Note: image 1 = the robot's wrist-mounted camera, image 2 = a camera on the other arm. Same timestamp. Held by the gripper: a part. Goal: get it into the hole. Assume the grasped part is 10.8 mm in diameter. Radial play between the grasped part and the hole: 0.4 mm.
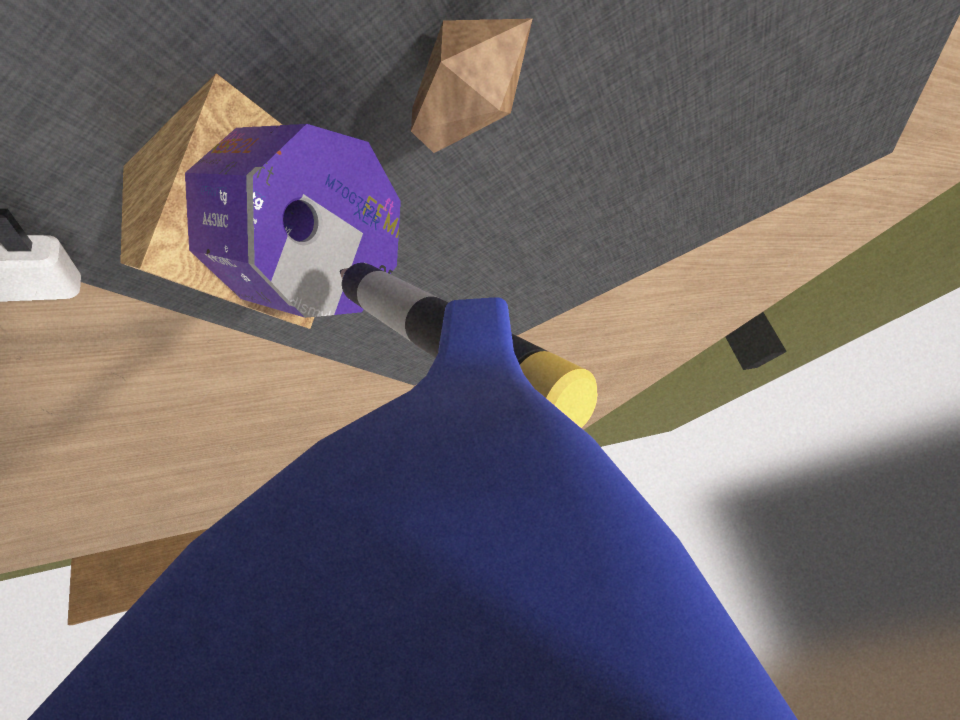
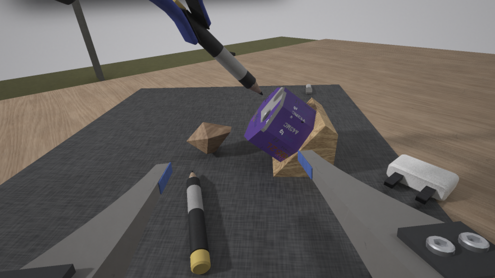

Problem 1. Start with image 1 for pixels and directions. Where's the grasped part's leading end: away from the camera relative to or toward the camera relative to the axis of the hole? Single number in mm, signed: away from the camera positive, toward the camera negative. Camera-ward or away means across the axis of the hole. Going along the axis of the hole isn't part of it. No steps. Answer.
6.0
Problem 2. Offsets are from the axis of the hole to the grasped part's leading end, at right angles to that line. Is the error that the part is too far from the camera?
Yes
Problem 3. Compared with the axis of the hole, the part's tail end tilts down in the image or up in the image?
down
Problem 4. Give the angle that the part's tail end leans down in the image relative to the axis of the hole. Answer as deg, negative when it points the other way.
6
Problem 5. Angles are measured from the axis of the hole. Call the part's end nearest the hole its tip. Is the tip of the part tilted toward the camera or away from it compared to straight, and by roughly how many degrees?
Away from the camera, 20°
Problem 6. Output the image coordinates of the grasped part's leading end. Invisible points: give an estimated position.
(341, 271)
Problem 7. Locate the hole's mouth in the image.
(303, 221)
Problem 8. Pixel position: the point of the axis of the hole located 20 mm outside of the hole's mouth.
(350, 227)
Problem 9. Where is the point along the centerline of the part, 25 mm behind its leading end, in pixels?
(376, 291)
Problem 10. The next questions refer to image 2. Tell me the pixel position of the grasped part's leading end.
(262, 94)
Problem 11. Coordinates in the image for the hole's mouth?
(265, 115)
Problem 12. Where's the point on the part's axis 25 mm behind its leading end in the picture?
(242, 75)
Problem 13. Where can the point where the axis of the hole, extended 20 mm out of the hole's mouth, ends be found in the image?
(246, 101)
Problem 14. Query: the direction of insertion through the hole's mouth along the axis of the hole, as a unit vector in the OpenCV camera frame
[0.81, 0.54, 0.25]
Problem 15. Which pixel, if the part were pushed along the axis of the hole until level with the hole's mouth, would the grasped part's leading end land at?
(273, 102)
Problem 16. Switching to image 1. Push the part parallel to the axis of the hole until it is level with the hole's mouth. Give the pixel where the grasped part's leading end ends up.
(316, 266)
